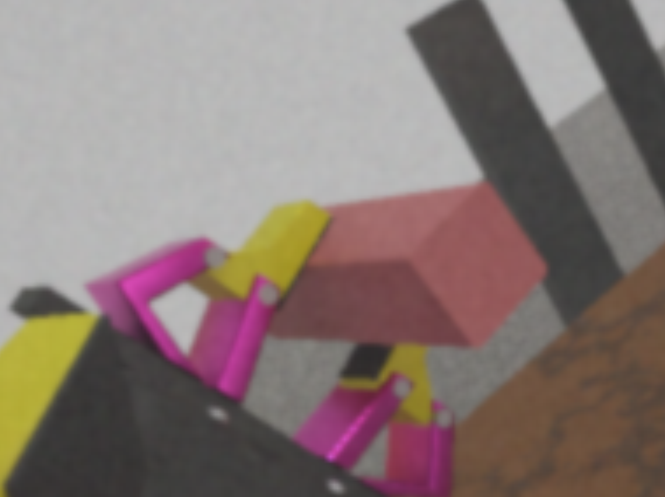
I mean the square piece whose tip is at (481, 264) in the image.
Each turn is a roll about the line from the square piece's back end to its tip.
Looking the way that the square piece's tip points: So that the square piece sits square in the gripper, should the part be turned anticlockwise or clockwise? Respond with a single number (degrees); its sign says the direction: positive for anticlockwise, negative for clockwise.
-16
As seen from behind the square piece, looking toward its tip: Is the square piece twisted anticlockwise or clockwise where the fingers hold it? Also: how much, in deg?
Anticlockwise, 16°
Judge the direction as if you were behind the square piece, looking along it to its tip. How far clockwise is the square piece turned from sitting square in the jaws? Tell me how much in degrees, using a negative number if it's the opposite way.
-16
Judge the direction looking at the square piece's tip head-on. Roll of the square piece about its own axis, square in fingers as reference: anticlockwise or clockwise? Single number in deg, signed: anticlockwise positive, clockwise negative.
-16
